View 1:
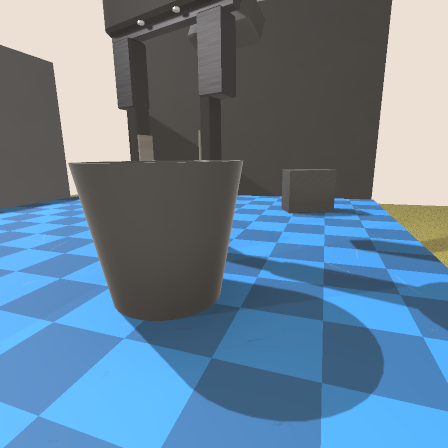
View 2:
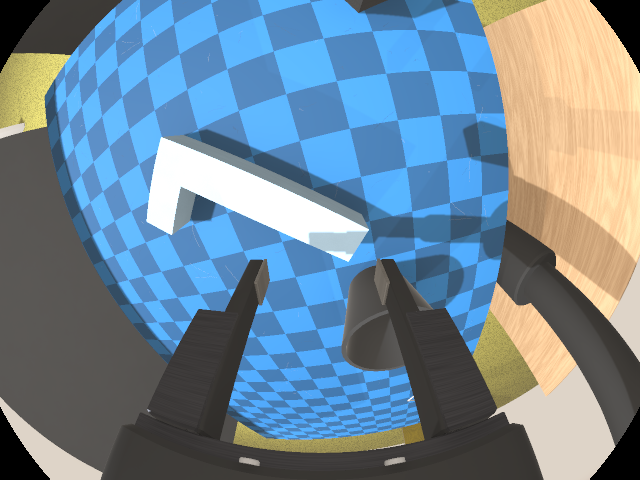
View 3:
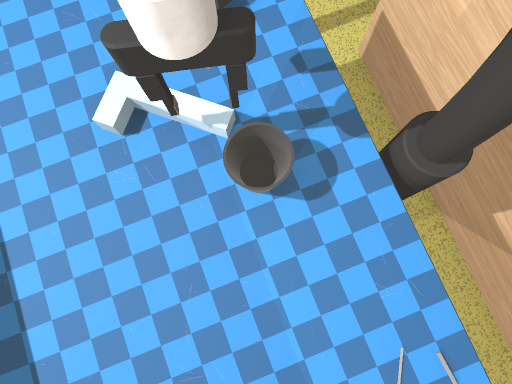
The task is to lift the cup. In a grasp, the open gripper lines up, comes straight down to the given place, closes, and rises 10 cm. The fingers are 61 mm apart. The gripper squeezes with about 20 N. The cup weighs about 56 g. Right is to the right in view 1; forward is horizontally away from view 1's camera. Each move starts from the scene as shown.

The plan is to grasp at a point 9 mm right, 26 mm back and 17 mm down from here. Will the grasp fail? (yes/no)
yes

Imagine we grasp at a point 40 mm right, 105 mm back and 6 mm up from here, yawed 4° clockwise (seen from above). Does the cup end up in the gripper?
No.

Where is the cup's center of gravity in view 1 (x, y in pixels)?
[165, 235]
